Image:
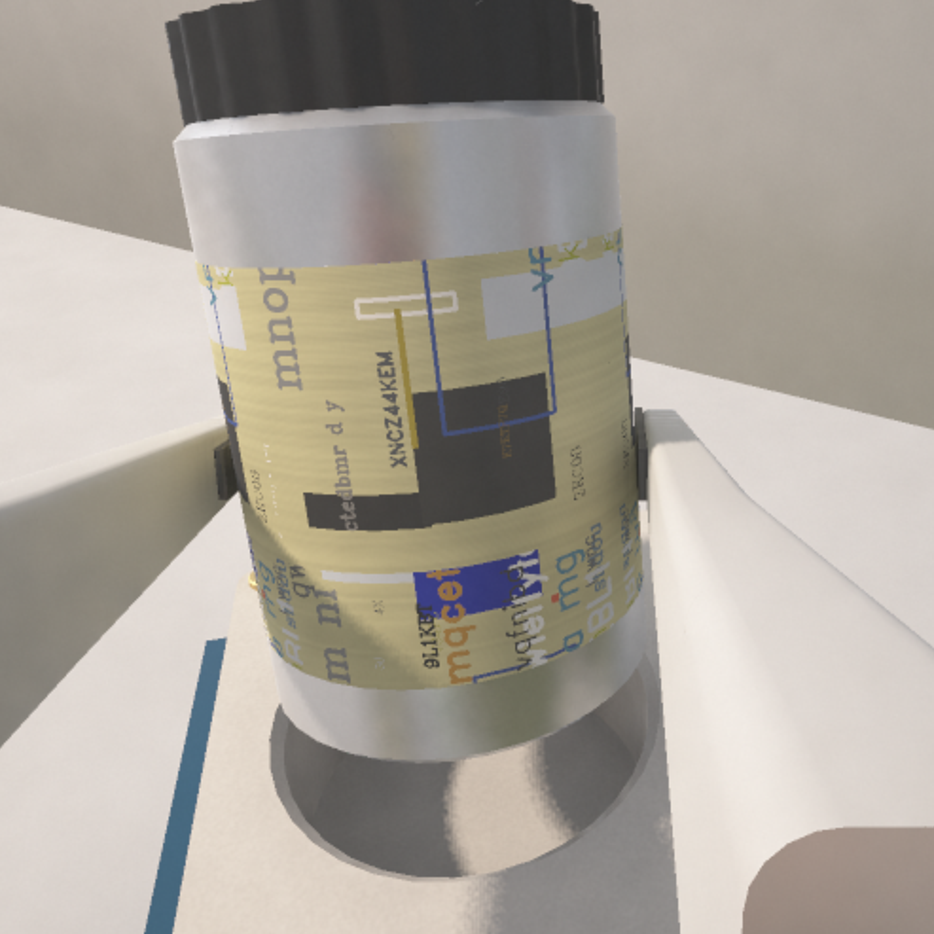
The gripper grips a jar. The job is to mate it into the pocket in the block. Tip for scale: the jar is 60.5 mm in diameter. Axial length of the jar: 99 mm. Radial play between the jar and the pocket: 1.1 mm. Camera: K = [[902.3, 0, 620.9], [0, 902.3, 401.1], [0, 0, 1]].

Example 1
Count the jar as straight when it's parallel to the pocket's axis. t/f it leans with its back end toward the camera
false
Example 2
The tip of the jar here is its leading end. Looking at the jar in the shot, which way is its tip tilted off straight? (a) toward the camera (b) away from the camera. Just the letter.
a
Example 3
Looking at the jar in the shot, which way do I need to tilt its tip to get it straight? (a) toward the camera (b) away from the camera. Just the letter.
b
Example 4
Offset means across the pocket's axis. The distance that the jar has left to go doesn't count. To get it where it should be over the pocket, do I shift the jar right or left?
left
